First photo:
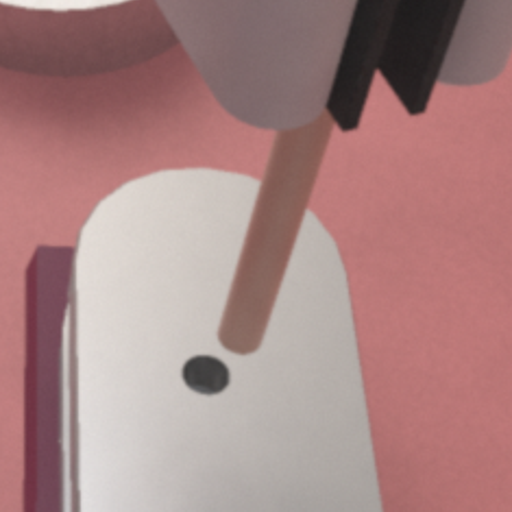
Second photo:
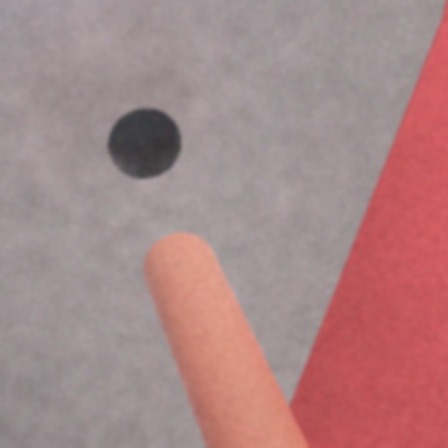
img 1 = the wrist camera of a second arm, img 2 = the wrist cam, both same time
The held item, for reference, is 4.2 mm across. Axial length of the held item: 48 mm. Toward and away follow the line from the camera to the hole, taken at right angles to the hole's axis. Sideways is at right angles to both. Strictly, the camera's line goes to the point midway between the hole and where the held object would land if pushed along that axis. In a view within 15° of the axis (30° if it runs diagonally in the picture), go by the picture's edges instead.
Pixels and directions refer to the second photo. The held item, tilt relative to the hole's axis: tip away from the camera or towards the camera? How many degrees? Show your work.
If it were straight, the held item would be seen about 27° from end-on
It's seen about 29° from end-on
Its rear end leans 29 - 27 = 2° away from the camera, so its tip points towards the camera
Answer: 2° towards
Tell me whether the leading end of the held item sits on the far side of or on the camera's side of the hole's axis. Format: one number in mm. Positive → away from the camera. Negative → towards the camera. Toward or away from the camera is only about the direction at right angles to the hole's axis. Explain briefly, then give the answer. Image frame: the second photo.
The second photo: tip at (178, 265), hole at (144, 143)
The first photo: tip at (239, 337), hole at (206, 374)
Let g be the gap along the axis, d the offset away from the second photo's camera, and s the offset to the right in the second photo
s ≈ -1.2 mm
In the second photo it looks 6.9 mm out along the axis: 0.38 g + 0.92 d + 0.02 s = 6.9
In the first photo it looks 4.0 mm out along the axis: 0.6 g - 0.42 d + 0.69 s = 4.0
Solving: g = 10.3 mm, d = 3.3 mm
Answer: +3.3
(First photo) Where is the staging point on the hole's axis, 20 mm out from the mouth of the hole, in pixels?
(240, 240)
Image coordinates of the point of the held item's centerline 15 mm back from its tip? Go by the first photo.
(272, 232)
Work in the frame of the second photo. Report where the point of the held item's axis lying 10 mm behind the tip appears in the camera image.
(218, 359)
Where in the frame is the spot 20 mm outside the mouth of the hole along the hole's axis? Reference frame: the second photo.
(214, 286)
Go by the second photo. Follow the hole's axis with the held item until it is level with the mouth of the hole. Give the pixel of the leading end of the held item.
(146, 194)
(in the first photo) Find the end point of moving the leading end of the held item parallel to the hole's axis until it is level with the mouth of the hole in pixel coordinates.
(221, 402)
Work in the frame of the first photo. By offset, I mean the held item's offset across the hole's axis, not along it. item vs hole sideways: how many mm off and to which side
2.1 mm, right
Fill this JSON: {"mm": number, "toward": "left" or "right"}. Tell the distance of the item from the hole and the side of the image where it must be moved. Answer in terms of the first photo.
{"mm": 2.1, "toward": "left"}
